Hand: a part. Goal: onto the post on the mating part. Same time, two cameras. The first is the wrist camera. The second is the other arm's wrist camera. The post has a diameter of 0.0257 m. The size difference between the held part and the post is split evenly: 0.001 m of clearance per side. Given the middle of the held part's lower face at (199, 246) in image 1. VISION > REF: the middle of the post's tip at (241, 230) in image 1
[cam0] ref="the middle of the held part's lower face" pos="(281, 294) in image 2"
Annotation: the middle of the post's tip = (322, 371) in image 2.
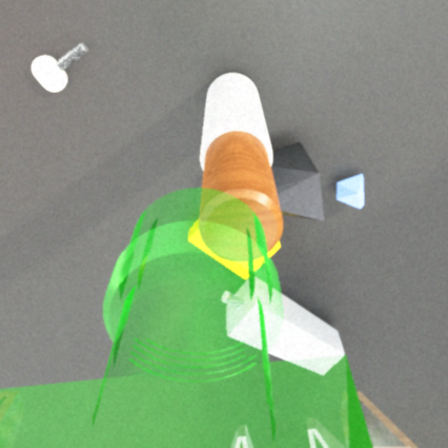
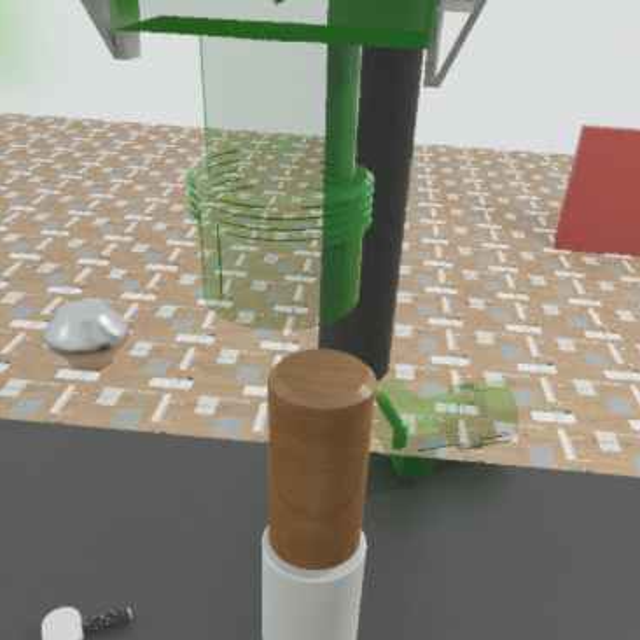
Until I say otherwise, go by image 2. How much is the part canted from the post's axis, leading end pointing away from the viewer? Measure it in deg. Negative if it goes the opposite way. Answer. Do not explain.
1
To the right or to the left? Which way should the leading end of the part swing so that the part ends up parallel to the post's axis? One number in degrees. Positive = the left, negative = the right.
1
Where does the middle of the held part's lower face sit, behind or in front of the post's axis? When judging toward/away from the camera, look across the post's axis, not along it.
behind
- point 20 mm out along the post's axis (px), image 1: (243, 269)
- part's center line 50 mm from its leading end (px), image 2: (281, 52)
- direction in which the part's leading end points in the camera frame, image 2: [-0.04, 0.82, 0.57]
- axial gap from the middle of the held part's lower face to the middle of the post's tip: 15.9 mm
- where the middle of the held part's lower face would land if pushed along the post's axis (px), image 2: (280, 354)
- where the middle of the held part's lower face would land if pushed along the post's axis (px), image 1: (202, 216)
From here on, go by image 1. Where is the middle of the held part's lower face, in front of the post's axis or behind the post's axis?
in front
